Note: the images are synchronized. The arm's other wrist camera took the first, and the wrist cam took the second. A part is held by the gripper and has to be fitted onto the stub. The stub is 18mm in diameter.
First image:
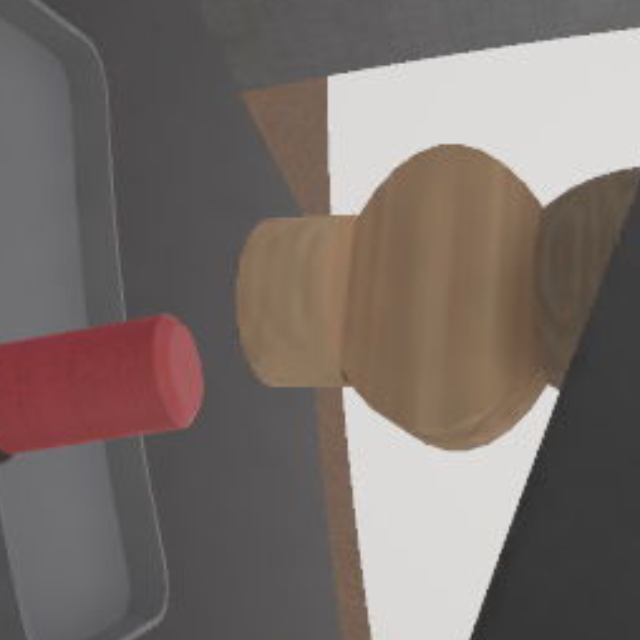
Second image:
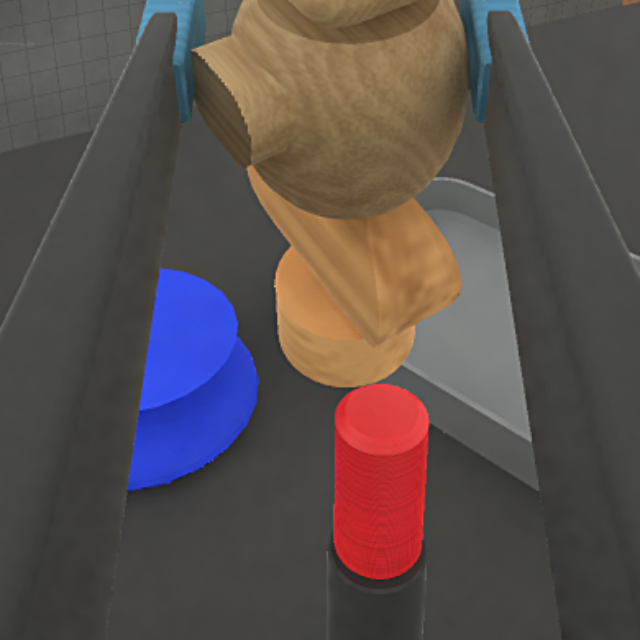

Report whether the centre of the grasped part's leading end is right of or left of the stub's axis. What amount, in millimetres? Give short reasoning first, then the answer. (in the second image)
Leading end at (346, 328), stub at (381, 410)
Gap along the axis ≈ 16.4 mm
Pushed straight on, it lands at (345, 395)
Its miss has a component of 36.6 px left
Scale that way ≈ 5.2 px/mm
Offset = 36.6 / 5.2 = 7.0 mm
So: left, 7.0 mm
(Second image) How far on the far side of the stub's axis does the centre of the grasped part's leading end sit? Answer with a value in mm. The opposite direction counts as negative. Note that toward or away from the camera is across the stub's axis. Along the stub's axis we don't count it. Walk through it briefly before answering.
The second image: leading end at (346, 328), stub at (381, 410)
The first image: leading end at (272, 302), stub at (186, 369)
Let g be the gap along the axis, d the offset away from the second image's camera, and s the offset to the right in the second image
s ≈ -7.0 mm
In the second image it looks 14.1 mm out along the axis: 0.71 g + 0.7 d + 0.02 s = 14.1
In the first image it looks 15.0 mm out along the axis: 0.94 g + 0.29 d + 0.21 s = 15.0
Solving: g = 16.4 mm, d = 3.7 mm
So: 3.7
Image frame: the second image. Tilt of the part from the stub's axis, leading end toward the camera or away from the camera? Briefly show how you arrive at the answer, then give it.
If it were straight, the part would be seen about 49° from end-on
It's seen about 36° from end-on
Its tail end leans 49 - 36 = 13° toward the camera, so its leading end points away from the camera
So: away
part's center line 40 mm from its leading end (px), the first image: (523, 296)
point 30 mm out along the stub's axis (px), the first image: (365, 339)
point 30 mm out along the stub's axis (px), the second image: (385, 283)
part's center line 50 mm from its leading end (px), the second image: (347, 131)
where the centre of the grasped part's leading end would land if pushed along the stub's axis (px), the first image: (176, 319)
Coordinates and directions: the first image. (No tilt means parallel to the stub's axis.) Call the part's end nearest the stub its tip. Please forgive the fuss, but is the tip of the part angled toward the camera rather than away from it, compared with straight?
No
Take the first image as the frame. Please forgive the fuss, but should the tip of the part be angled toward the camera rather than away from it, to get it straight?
Yes
